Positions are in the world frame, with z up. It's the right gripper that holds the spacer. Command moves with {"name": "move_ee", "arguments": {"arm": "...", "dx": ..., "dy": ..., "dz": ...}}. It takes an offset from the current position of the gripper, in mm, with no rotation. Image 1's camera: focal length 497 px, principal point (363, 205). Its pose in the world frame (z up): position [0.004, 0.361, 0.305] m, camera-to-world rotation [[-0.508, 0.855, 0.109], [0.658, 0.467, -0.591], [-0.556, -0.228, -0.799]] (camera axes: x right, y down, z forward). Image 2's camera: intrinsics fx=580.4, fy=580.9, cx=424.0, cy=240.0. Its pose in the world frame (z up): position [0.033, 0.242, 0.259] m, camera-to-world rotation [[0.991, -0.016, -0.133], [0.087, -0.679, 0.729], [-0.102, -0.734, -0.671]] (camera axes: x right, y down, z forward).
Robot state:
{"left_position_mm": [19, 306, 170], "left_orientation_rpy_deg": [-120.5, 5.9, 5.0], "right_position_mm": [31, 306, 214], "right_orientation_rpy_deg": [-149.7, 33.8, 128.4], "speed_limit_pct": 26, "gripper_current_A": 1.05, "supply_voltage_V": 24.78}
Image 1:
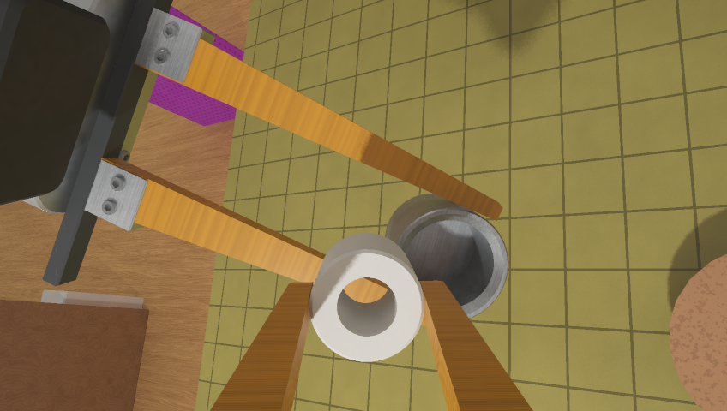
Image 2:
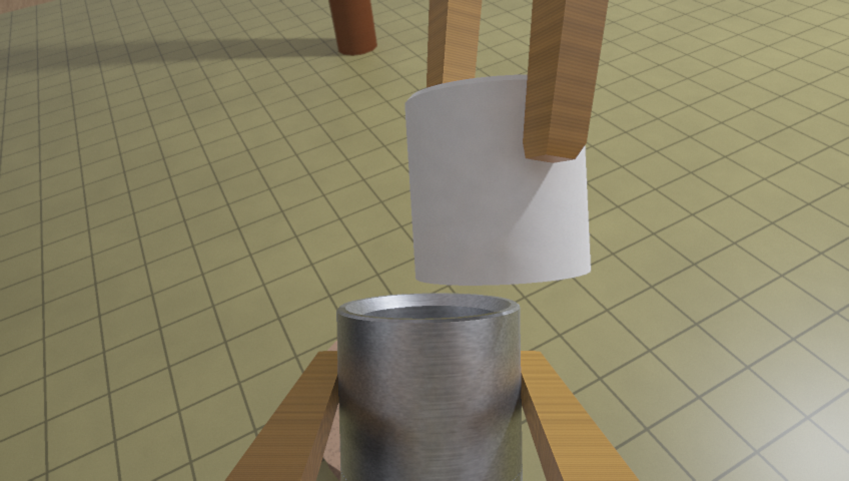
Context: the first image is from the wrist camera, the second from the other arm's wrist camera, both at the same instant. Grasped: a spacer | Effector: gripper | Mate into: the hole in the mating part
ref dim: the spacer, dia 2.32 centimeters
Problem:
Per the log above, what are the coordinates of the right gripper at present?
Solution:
[31, 306, 214]

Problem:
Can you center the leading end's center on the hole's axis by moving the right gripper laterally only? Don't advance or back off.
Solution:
{"name": "move_ee", "arguments": {"arm": "right", "dx": -12, "dy": 14, "dz": -12}}

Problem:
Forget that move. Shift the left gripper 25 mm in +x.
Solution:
{"name": "move_ee", "arguments": {"arm": "left", "dx": 25, "dy": 0, "dz": 0}}
